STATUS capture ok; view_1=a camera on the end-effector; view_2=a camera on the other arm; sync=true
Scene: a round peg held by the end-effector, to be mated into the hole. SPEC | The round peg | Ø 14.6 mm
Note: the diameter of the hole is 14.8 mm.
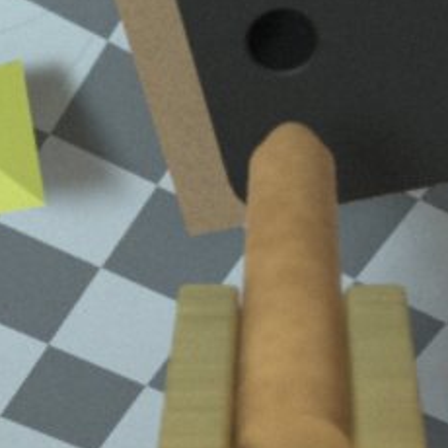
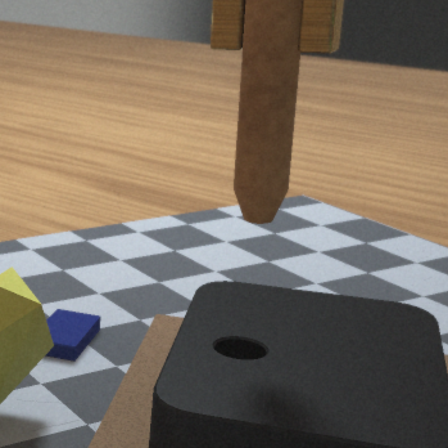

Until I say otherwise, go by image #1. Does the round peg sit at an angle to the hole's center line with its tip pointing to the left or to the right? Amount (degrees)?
2.5° right

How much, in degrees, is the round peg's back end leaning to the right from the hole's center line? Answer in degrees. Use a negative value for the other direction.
-2.5

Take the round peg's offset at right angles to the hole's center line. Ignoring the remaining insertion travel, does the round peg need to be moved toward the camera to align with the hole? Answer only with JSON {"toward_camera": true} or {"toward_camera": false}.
{"toward_camera": false}

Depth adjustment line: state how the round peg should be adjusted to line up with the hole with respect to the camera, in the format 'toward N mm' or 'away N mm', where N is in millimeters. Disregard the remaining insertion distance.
away 1 mm
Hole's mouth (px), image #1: [282, 42]
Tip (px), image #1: [292, 141]
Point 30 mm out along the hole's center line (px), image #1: [287, 118]
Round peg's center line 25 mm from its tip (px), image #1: [292, 228]
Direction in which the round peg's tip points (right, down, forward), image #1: [0.00, -0.42, 0.91]
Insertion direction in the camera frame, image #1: [-0.04, -0.42, 0.91]
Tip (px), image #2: [258, 219]
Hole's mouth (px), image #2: [240, 347]
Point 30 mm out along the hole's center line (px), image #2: [252, 250]
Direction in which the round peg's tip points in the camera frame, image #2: [0.03, 0.93, 0.38]
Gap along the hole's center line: 39 mm
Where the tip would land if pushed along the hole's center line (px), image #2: [242, 347]
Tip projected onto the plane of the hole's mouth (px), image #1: [284, 39]
